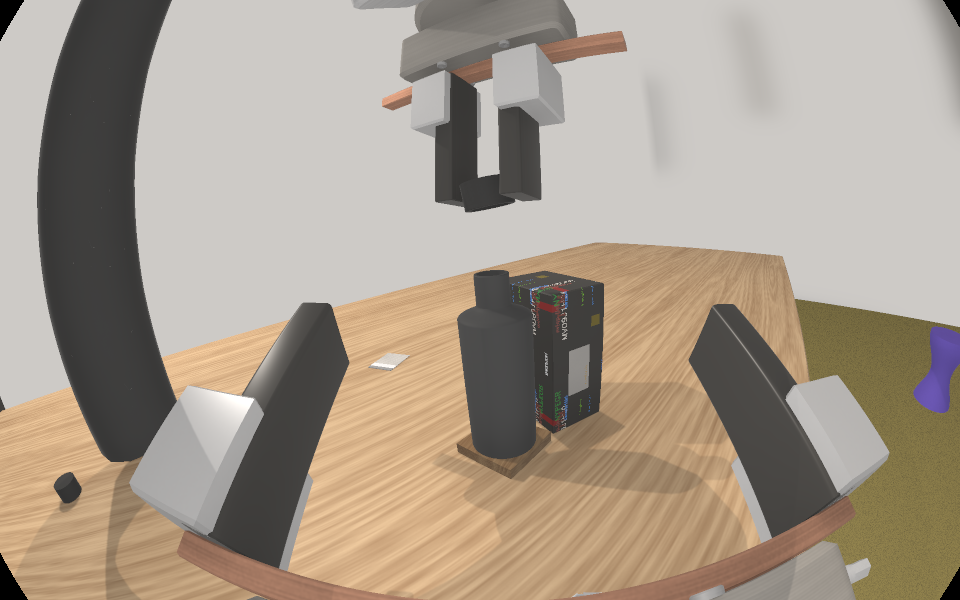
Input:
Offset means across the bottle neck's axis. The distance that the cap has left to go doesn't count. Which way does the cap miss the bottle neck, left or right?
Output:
right
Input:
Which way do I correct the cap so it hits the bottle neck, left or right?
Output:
left
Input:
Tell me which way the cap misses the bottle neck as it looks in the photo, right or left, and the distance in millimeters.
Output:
Right, 2 millimeters
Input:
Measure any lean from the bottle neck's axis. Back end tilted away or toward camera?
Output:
away
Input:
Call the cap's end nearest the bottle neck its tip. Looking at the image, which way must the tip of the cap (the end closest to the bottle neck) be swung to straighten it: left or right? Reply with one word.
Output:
left
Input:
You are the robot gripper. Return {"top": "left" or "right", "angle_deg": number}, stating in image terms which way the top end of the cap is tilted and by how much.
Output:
{"top": "left", "angle_deg": 7.1}
